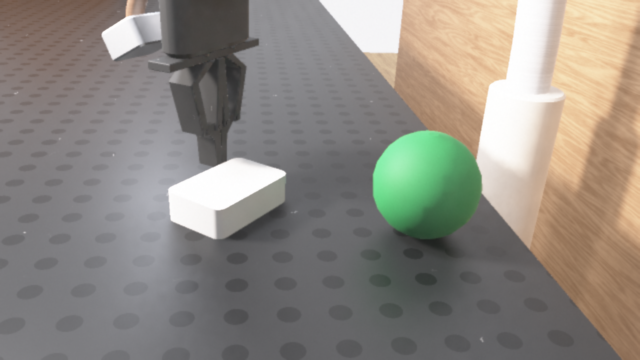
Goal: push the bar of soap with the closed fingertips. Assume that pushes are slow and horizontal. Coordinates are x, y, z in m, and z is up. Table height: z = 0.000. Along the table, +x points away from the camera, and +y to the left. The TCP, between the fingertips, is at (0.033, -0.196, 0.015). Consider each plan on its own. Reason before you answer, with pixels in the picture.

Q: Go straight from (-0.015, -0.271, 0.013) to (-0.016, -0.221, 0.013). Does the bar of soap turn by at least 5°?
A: Center of mass: (229, 195)
Path: (302, 194) to (235, 192)
Looking along the push, its line passes 0.001 m right of the center of mass.
The fingertip meets that side 34° from head-on, so it slides along it, and the force ends up right of the center of mass.
That turns it counterclockwise.
Answer: Yes.

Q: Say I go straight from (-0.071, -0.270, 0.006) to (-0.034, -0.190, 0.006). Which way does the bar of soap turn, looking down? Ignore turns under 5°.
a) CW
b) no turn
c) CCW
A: Center of mass: (229, 195)
Path: (299, 242) to (188, 211)
Looking along the push, its line passes 0.027 m left of the center of mass.
Pushing on the left turns it clockwise.
Answer: a

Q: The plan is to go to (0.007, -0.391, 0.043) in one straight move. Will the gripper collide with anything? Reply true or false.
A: Path of the gripper's tip: (213, 162) to (463, 153)
Height above the table: 0.015 m to 0.043 m
After 0.010 m, a finger hits the bar of soap at (228, 161).
Answer: true

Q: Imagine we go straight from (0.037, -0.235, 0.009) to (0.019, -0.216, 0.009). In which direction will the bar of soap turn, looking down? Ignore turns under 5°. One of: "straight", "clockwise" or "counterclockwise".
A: Center of mass: (229, 195)
Path: (261, 169) to (234, 177)
Looking along the push, its line passes 0.027 m right of the center of mass.
Pushing on the right turns it counterclockwise.
Answer: counterclockwise

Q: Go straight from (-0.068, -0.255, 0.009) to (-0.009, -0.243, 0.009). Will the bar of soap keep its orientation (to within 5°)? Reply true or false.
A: Center of mass: (229, 195)
Path: (277, 236) to (265, 194)
Looking along the push, its line passes 0.027 m right of the center of mass.
Pushing on the right turns it counterclockwise.
Answer: false

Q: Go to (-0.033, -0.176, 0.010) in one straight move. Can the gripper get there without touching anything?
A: Path of the gripper's tip: (213, 162) to (169, 204)
Height above the table: 0.015 m to 0.010 m
After 0.031 m, a finger hits the bar of soap at (196, 175).
Answer: No

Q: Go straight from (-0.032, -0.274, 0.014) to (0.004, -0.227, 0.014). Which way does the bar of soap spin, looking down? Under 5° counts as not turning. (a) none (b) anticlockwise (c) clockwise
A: Center of mass: (229, 195)
Path: (307, 204) to (246, 180)
Looking along the push, its line passes 0.023 m right of the center of mass.
Pushing on the right turns it counterclockwise.
Answer: b

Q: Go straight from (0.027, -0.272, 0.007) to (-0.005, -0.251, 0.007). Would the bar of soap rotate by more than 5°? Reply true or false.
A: Center of mass: (229, 195)
Path: (305, 178) to (277, 194)
Looking along the push, its line passes 0.022 m left of the center of mass.
Pushing on the left turns it clockwise.
Answer: true
